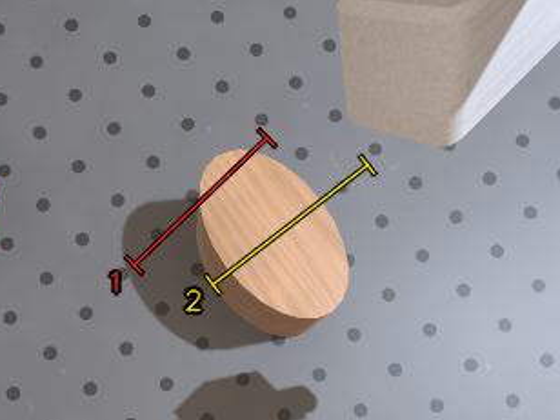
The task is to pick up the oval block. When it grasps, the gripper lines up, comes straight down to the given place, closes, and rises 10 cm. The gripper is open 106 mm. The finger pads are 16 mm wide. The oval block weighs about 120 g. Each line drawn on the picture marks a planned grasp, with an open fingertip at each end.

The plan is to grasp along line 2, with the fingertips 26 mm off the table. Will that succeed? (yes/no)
yes
